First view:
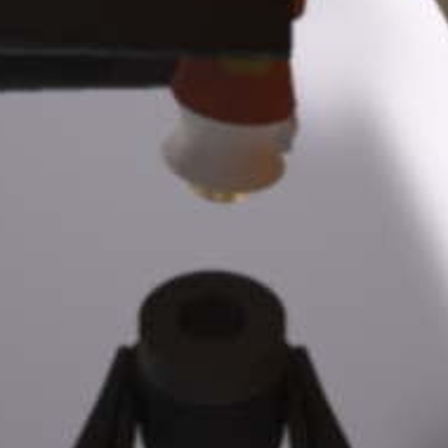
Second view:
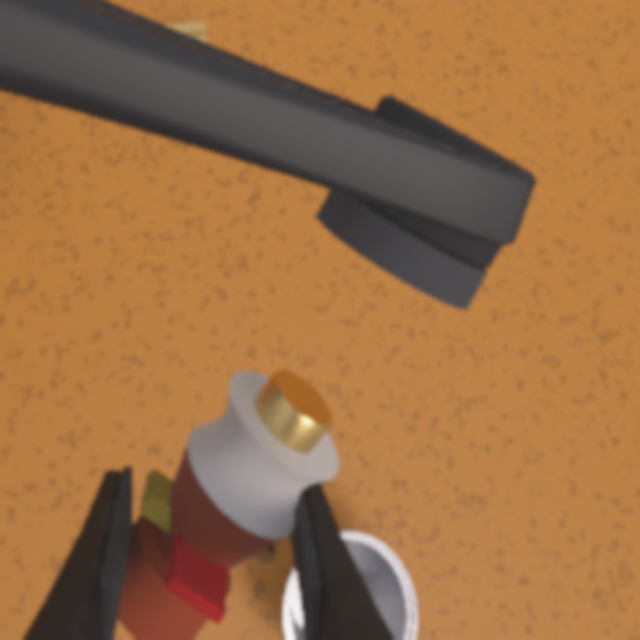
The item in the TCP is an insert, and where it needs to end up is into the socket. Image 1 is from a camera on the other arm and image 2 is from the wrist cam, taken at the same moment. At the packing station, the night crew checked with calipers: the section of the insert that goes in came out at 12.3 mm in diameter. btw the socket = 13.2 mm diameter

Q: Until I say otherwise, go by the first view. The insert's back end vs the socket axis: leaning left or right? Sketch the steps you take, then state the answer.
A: Tip at (218, 183)
20 mm back along its center line: (234, 83)
If it were straight, that would be at (219, 77)
The difference has a component of 15.8 px right
At about 5.69 px/mm, that's 15.8 / 5.69 = 2.8 mm
Its back end leans asin(2.8 / 20) = 8° that way, so its tip points left
So: right

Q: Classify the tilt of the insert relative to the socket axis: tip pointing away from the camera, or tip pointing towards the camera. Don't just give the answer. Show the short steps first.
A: If it were straight, the insert would be seen about 62° from end-on
It's seen about 57° from end-on
Its back end leans 62 - 57 = 5° towards the camera, so its tip points away from the camera
So: away
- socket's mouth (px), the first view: (212, 315)
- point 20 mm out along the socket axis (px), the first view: (212, 217)
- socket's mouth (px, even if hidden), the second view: (390, 259)
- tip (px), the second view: (303, 396)
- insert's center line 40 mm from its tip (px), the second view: (169, 571)
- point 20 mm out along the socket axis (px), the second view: (332, 364)
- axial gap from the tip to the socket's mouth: 27.3 mm
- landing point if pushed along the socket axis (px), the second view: (382, 253)
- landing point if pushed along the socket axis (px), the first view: (218, 319)

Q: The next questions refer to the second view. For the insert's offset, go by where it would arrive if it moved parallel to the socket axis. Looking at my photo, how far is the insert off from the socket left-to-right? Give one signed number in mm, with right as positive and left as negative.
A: -1.5 mm

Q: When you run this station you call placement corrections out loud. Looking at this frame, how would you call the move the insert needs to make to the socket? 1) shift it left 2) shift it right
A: 2
